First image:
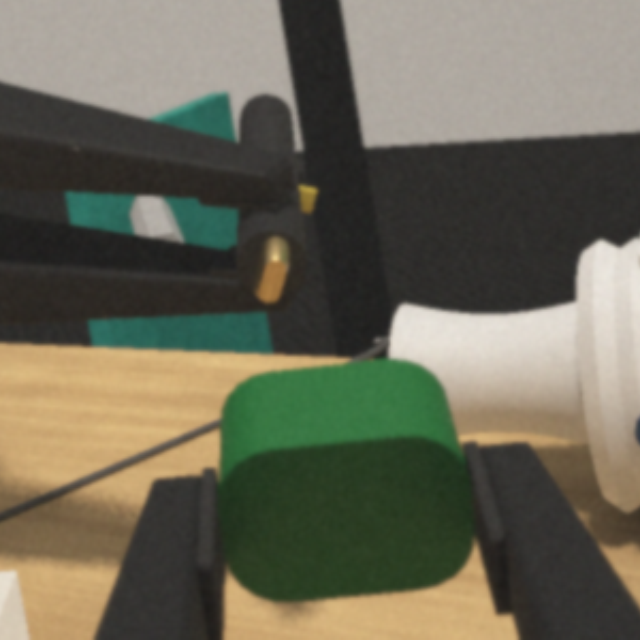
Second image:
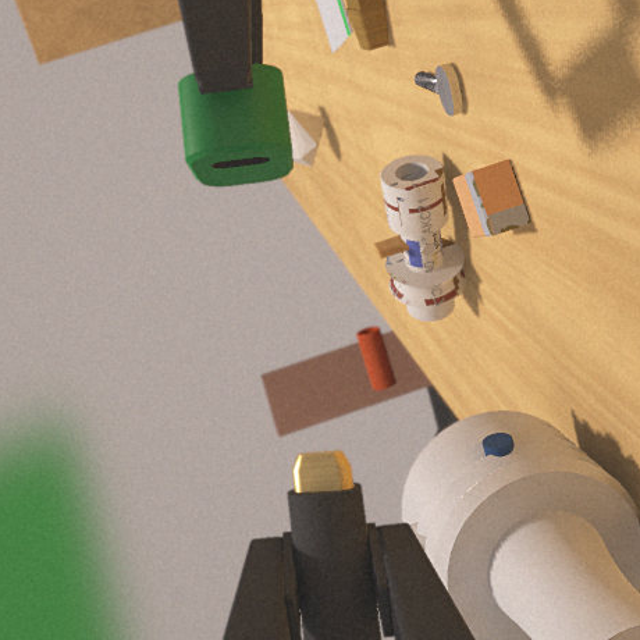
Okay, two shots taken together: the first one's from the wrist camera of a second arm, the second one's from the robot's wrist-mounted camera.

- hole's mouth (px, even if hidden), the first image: [295, 436]
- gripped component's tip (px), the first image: [272, 281]
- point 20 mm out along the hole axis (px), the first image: [289, 347]
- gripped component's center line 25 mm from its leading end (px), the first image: [269, 216]
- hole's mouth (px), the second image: [240, 162]
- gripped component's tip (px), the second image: [319, 452]
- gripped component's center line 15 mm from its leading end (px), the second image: [330, 543]
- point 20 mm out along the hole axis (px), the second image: [252, 266]
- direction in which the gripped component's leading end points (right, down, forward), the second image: [-0.11, -0.98, 0.18]
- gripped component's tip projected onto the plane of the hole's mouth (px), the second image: [283, 153]
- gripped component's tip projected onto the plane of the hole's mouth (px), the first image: [281, 495]

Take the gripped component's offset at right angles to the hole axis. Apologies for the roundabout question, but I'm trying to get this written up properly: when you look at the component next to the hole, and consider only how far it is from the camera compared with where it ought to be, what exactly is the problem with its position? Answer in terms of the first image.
It's too far from the camera

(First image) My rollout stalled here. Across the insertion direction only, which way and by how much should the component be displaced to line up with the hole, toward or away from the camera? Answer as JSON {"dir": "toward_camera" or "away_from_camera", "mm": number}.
{"dir": "toward_camera", "mm": 8.4}

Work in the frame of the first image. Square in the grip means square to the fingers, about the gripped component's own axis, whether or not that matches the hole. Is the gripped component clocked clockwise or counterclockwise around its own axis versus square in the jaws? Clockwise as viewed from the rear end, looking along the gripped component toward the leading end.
counterclockwise

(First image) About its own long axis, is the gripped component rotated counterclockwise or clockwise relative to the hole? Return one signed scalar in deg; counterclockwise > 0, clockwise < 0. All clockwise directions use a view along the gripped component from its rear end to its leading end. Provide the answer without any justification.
20

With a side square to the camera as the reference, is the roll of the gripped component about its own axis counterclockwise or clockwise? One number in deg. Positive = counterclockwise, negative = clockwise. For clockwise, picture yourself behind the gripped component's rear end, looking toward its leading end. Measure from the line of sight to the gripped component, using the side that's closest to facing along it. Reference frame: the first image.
16

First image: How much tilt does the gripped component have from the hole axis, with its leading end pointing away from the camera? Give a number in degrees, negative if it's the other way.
0

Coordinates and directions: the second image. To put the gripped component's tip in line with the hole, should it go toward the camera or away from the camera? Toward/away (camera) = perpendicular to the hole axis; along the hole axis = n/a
away

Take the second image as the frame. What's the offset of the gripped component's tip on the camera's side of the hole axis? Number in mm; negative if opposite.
2.8
